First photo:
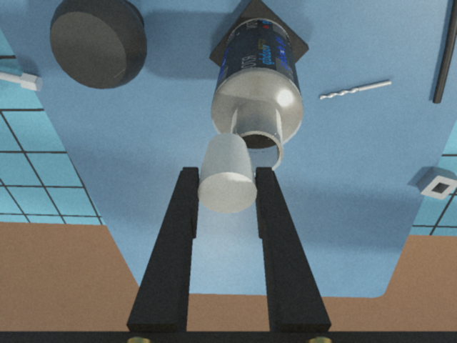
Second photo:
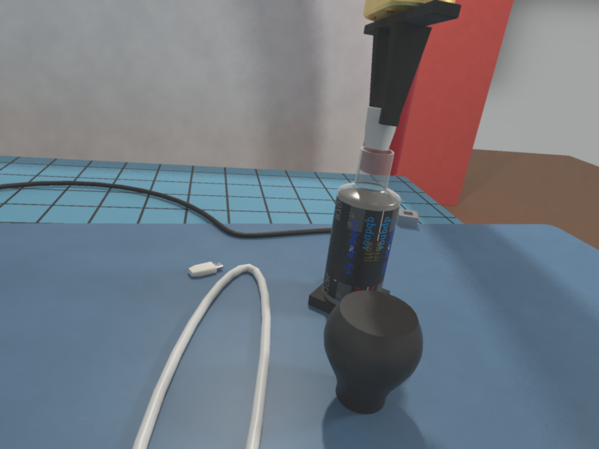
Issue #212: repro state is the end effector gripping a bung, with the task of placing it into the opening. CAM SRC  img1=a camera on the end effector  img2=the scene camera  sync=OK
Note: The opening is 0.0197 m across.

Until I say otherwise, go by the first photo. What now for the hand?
Swing the bung's back end 5° left and 3° closer to the camera, pivoting on its leading end. Move the bung 11.5 mm right and 4.6 mm farther from the camera. Then guide it straight in.
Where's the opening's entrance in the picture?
(255, 154)
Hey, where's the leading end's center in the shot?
(226, 148)
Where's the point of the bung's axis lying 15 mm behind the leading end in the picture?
(227, 175)
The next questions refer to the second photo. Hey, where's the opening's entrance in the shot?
(377, 150)
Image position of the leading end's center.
(376, 148)
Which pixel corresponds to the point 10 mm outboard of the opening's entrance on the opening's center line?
(380, 135)
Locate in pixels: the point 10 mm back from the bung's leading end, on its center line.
(379, 132)
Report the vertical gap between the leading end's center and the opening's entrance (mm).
4.0
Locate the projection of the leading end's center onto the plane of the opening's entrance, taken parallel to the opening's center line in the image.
(375, 154)
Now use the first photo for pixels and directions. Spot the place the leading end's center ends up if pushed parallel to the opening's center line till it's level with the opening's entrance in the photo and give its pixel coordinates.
(227, 142)
